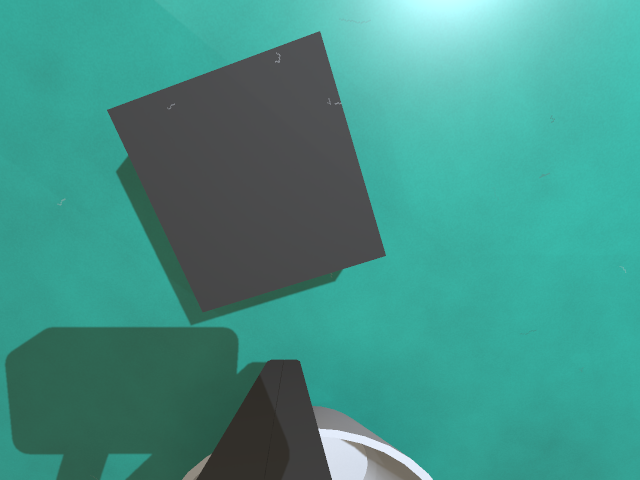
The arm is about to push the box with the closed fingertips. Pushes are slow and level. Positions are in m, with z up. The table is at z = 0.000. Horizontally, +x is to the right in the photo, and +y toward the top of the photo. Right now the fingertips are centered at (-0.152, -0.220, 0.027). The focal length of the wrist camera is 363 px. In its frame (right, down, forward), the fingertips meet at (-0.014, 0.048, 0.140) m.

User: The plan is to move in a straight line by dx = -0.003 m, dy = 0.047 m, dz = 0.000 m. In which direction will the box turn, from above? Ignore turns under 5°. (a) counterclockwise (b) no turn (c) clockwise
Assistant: b

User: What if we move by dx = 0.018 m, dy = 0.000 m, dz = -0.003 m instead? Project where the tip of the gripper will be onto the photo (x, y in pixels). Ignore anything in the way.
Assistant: (329, 359)

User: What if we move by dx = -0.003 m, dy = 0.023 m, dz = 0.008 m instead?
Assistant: (272, 320)

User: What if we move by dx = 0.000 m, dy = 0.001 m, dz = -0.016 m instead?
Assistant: (287, 339)

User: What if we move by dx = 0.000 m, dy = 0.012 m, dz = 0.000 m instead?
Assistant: (283, 336)

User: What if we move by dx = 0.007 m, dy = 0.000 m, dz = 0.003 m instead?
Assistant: (301, 369)
